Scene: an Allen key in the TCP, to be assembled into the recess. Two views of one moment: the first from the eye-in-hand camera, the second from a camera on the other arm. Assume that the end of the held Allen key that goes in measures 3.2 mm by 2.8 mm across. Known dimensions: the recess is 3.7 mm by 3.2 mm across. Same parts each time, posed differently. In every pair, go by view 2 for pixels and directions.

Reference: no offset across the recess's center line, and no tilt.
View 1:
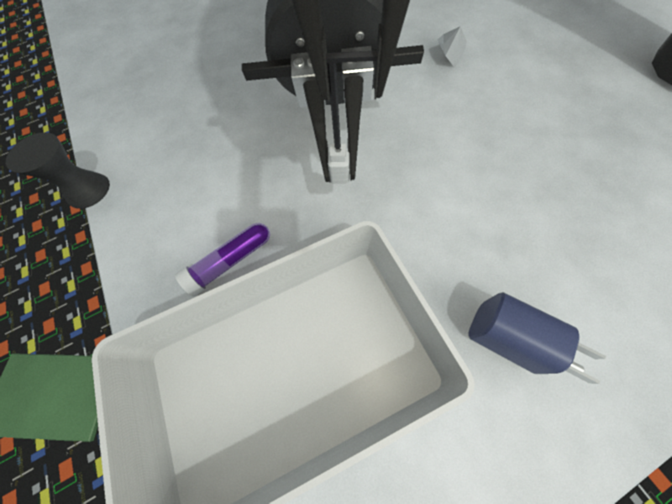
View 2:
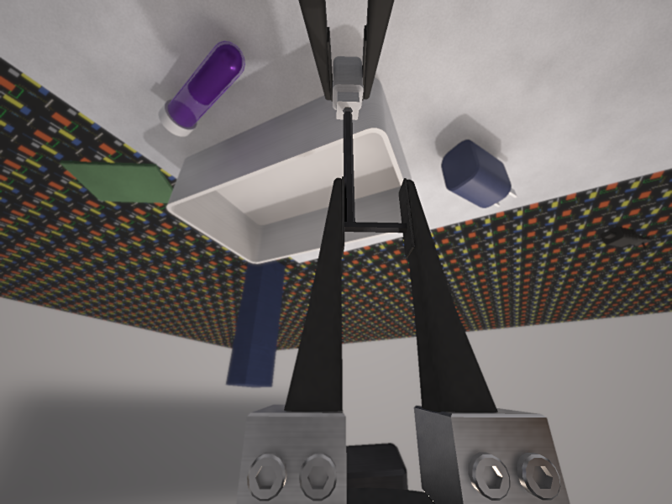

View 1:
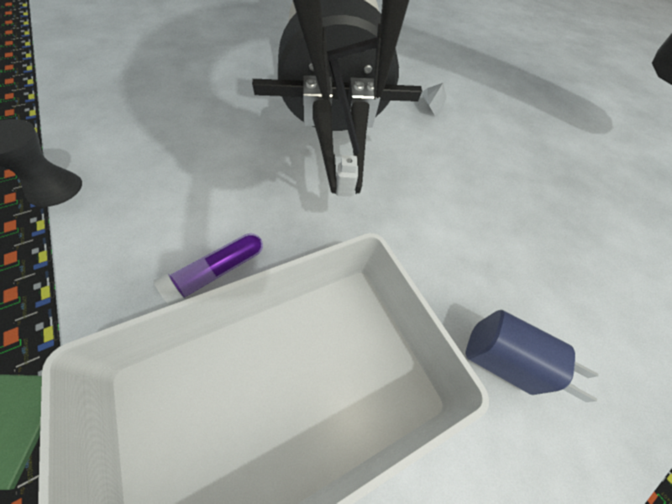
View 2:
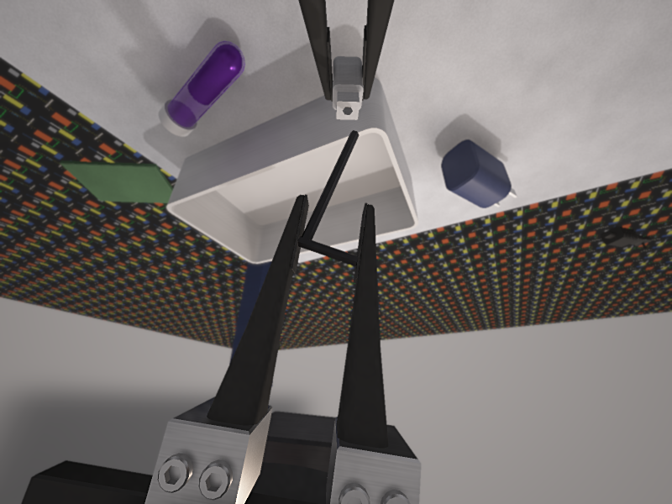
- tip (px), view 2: [355, 133]

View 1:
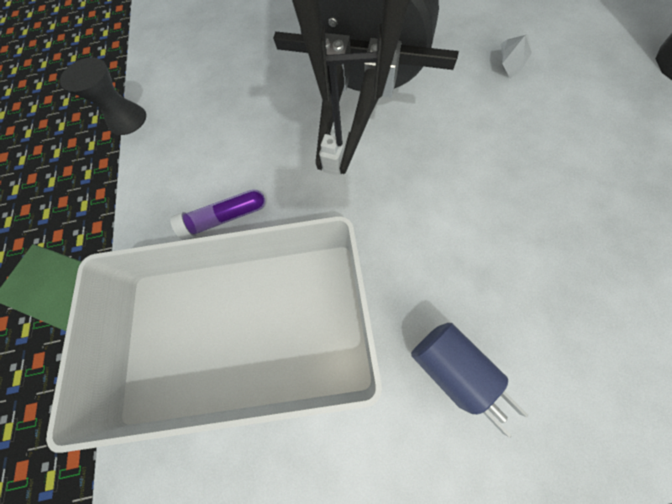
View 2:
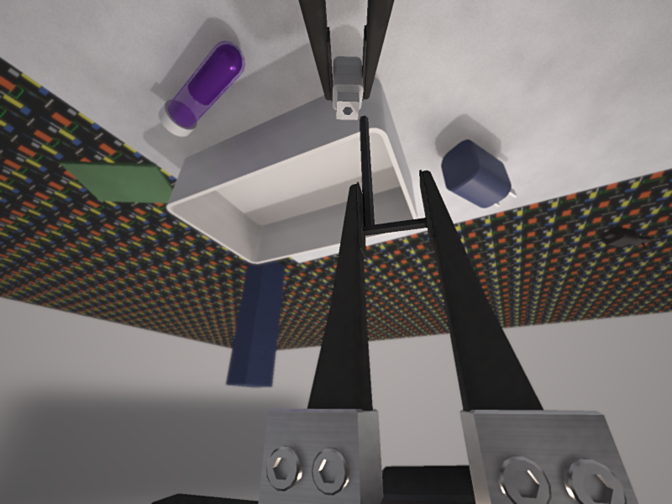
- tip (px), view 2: [363, 118]

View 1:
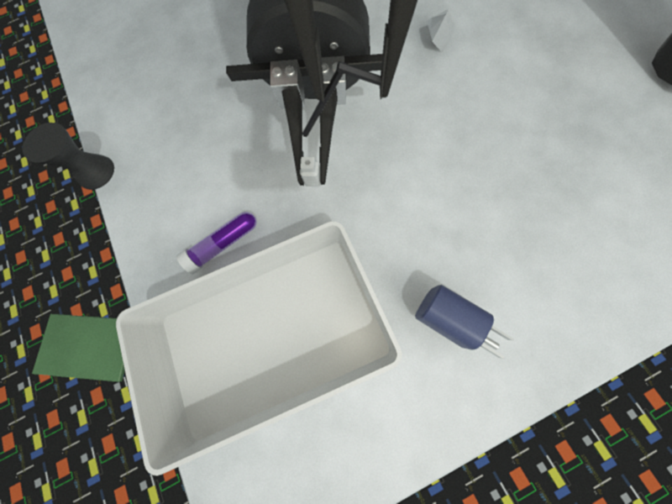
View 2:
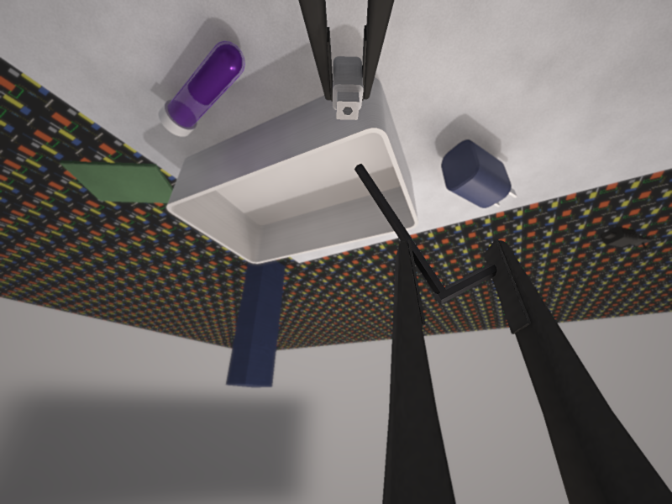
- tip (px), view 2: [358, 167]

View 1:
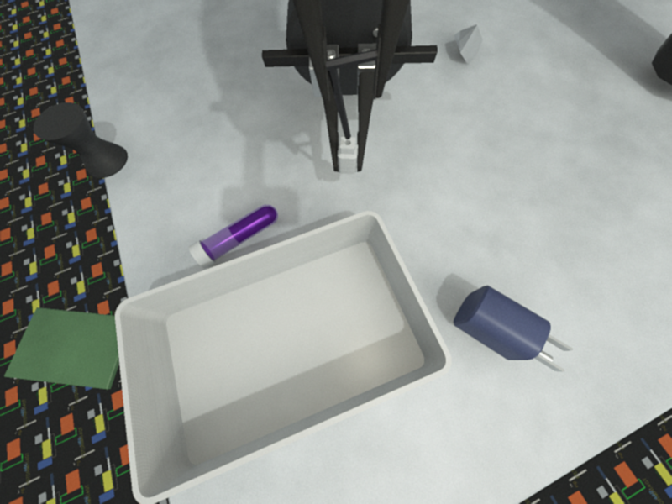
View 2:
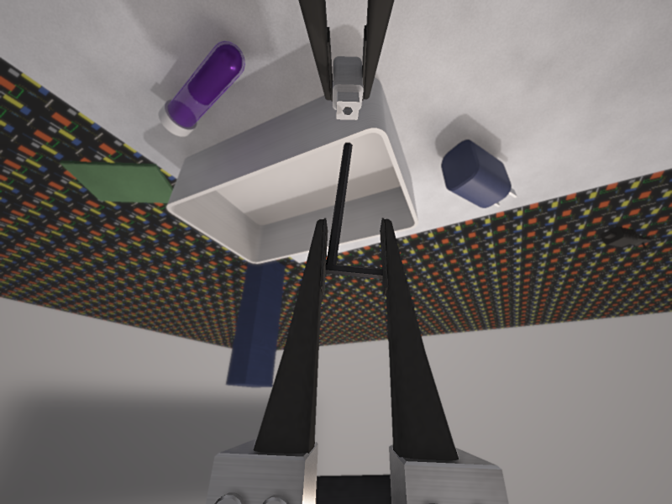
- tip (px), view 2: [348, 144]
